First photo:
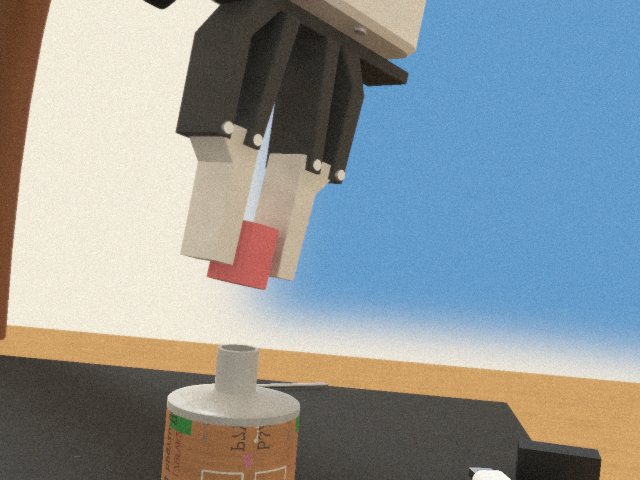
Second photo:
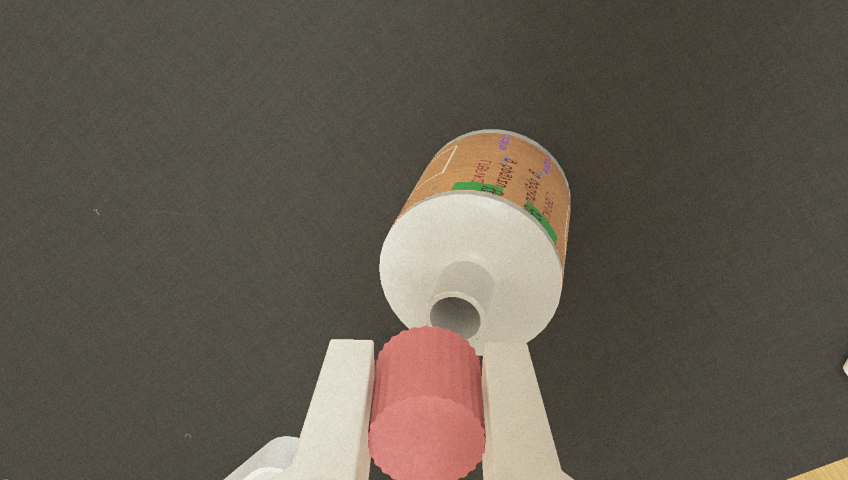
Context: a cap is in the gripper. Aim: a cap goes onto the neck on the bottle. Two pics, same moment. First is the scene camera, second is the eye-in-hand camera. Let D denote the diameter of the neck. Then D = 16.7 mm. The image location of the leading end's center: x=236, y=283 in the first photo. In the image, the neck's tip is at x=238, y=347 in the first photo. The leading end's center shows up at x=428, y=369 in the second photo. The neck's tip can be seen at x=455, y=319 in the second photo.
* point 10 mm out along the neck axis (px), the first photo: x=240, y=323
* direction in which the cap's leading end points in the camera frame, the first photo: [-0.21, 0.97, -0.10]
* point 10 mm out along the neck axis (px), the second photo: x=447, y=340
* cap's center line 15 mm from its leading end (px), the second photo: x=427, y=412
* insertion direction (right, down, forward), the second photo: [0.21, -0.45, 0.87]
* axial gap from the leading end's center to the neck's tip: 25.7 mm
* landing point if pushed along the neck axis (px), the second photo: x=448, y=310
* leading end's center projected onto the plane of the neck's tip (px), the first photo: x=231, y=347
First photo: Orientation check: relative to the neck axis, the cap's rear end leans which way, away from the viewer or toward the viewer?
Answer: away
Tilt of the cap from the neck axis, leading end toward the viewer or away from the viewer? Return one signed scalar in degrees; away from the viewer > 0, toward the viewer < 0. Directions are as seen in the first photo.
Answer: -7.8
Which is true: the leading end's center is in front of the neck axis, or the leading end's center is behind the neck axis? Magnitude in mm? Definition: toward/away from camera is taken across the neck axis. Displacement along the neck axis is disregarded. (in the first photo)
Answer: behind, 0.7 mm
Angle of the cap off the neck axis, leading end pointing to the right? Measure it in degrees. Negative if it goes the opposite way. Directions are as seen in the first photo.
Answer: -8.5
